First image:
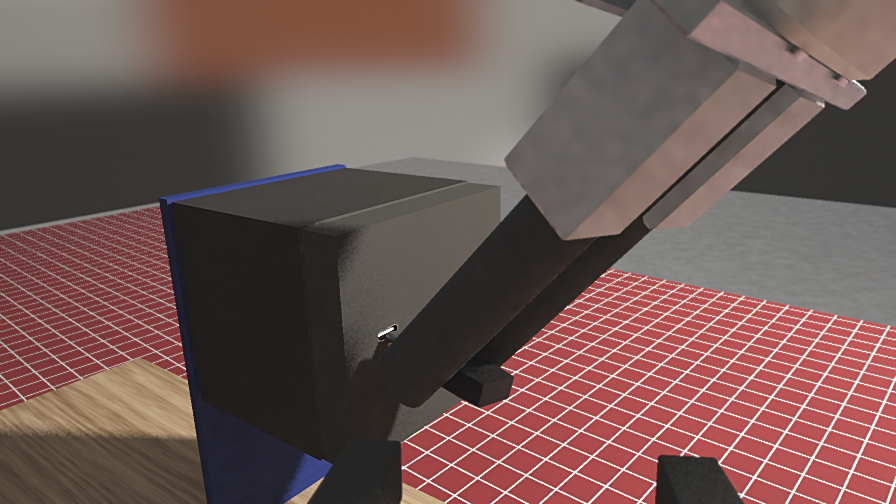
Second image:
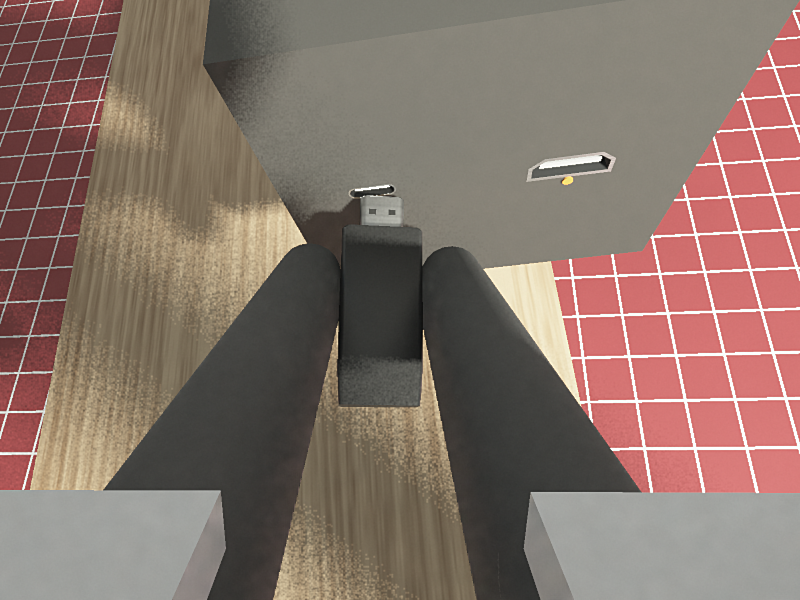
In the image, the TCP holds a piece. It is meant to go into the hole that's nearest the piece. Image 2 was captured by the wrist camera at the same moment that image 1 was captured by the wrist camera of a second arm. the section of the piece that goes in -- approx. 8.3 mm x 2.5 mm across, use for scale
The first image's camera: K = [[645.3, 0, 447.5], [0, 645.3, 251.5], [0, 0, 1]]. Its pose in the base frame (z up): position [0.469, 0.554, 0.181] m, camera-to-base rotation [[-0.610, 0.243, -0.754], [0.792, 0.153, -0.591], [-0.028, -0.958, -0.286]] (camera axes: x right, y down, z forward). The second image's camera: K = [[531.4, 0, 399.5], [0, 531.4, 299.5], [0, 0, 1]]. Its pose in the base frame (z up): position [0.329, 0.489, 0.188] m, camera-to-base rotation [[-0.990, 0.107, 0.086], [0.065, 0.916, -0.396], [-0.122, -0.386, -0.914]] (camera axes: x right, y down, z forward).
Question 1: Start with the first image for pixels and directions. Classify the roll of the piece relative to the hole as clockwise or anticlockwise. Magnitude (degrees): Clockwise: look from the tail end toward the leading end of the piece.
13° clockwise
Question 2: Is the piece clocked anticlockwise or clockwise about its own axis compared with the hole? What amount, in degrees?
13° clockwise
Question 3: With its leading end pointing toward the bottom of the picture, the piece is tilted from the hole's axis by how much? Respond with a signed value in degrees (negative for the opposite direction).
-10
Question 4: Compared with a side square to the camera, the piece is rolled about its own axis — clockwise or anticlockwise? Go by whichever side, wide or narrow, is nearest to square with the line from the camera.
anticlockwise
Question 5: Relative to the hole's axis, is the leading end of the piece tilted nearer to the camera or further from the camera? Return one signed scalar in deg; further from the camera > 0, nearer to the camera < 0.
0
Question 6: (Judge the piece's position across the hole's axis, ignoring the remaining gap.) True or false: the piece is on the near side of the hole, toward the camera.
False
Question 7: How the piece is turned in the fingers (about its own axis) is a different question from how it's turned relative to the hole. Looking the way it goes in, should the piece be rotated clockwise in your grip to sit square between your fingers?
No
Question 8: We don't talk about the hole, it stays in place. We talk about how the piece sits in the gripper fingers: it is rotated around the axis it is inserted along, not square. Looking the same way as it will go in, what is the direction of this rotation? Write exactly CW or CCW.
CW
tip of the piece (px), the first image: (395, 334)
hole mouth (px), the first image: (387, 332)
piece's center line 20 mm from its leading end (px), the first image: (444, 361)
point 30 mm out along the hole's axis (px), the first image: (469, 357)
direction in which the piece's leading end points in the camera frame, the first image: [-0.73, -0.31, 0.61]
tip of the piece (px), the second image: (382, 198)
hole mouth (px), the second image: (372, 191)
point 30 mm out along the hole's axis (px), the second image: (379, 340)
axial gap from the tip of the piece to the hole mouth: 1 mm
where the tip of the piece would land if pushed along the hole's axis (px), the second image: (381, 192)
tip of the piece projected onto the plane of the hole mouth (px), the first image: (392, 333)
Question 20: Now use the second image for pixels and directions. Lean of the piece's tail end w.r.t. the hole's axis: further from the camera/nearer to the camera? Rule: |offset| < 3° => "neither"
further
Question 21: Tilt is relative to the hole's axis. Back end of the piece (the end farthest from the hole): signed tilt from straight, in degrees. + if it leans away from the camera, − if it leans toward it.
9°
